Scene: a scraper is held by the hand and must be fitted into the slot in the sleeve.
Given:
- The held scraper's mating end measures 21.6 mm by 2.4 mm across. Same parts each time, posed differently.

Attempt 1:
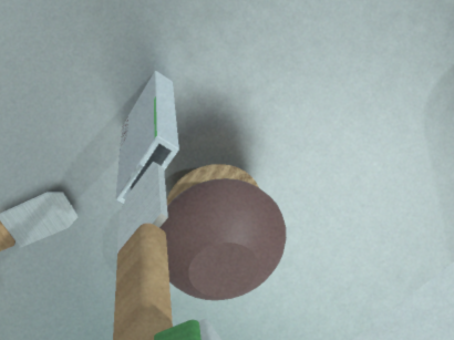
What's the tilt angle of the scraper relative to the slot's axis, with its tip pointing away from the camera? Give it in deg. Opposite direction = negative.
+1.9

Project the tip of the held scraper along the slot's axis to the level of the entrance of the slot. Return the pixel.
[141, 170]

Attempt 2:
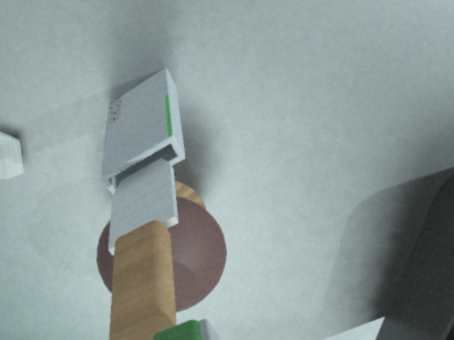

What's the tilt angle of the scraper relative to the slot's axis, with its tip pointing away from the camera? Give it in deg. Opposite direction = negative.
0.0

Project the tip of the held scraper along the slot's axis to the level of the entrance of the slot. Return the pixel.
[142, 168]

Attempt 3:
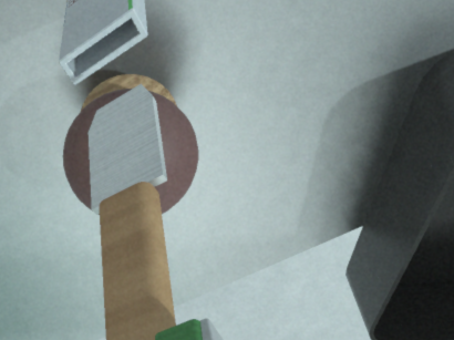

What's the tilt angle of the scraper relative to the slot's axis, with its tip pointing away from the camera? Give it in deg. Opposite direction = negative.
-9.2

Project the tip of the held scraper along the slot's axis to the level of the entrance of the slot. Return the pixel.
[119, 64]

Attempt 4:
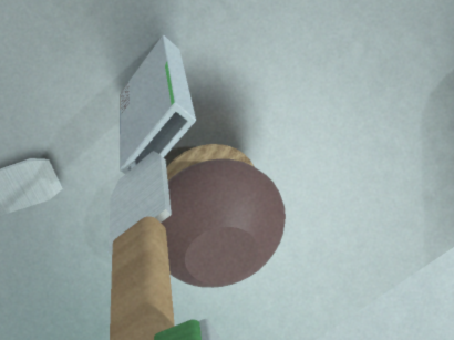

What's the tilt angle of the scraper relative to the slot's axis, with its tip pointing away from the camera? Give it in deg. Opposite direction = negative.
+0.4

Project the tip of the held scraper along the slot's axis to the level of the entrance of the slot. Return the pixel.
[136, 164]
